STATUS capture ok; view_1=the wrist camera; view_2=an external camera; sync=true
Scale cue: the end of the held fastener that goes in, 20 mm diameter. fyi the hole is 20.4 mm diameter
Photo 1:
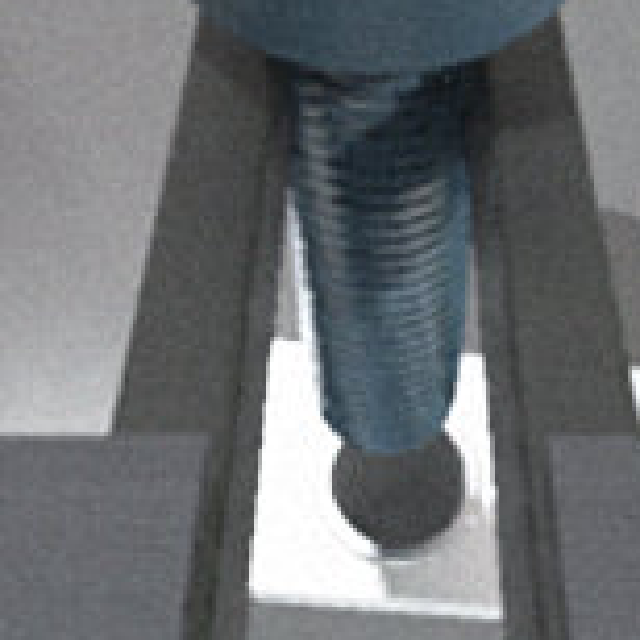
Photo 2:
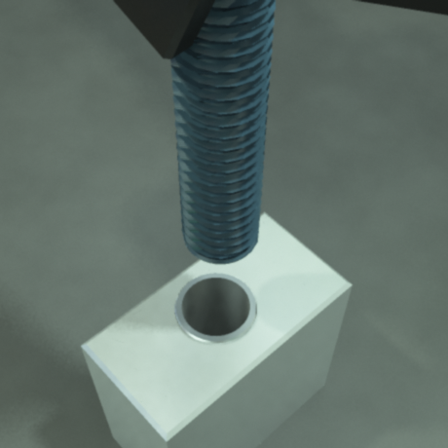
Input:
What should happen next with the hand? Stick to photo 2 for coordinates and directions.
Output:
Move the held fastener 1.5 mm to the left and 1.4 mm toward the viewer. Then guide it straight in.
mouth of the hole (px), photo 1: [398, 478]
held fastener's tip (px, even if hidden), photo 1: [384, 384]
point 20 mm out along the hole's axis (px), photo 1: [399, 423]
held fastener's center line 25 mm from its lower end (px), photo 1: [383, 296]
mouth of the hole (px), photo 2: [215, 306]
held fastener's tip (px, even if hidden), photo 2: [220, 235]
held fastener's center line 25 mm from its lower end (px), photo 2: [220, 169]
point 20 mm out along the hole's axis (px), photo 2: [215, 267]
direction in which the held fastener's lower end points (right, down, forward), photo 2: [-0.02, 0.57, 0.82]
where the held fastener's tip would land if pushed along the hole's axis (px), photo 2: [220, 301]
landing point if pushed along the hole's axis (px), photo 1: [383, 477]
